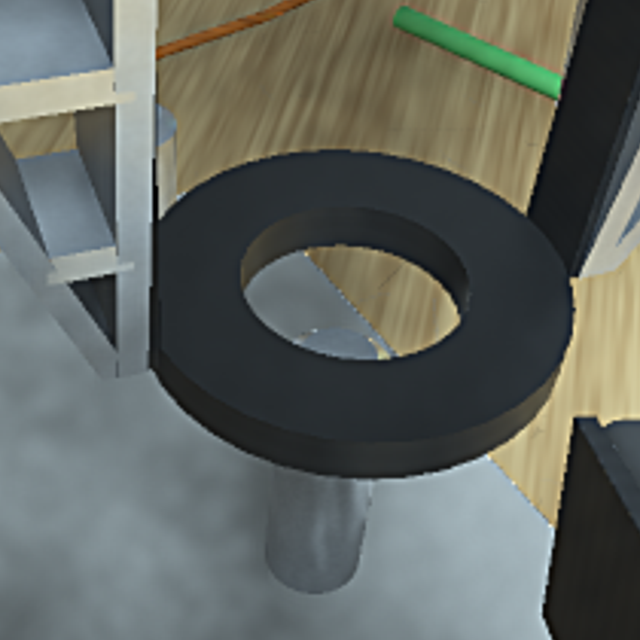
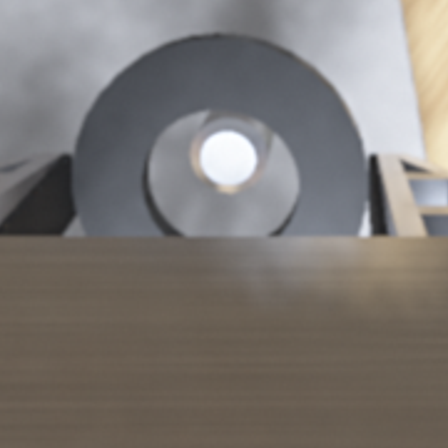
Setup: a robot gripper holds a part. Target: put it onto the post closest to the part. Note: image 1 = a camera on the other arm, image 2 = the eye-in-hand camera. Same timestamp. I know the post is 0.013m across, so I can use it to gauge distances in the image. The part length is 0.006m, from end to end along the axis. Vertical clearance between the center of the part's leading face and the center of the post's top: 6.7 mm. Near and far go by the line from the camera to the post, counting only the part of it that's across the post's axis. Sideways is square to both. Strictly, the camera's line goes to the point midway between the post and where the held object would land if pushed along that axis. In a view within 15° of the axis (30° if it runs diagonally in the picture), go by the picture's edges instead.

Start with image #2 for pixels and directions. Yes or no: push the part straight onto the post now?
Yes. It's lined up and straight, so guide it straight on.
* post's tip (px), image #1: (339, 355)
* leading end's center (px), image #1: (349, 317)
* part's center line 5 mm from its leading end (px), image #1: (354, 283)
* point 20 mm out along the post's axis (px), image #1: (357, 216)
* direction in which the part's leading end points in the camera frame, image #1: [-0.02, 0.68, 0.73]
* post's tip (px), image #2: (228, 159)
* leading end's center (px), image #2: (224, 176)
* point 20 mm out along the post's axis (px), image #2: (213, 196)
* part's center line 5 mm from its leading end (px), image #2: (221, 185)
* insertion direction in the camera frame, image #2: [0.00, -0.31, 0.95]
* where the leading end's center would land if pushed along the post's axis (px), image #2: (228, 164)
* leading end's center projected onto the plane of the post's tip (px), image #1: (343, 360)
